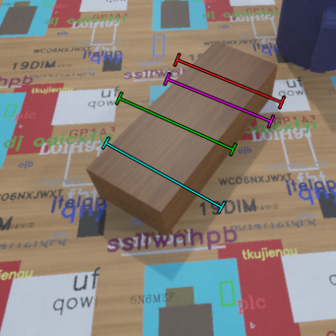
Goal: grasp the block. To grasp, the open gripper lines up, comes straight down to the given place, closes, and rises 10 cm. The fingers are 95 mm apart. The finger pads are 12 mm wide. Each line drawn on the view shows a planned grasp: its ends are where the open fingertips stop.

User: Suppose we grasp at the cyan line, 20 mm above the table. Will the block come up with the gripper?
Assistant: Yes.
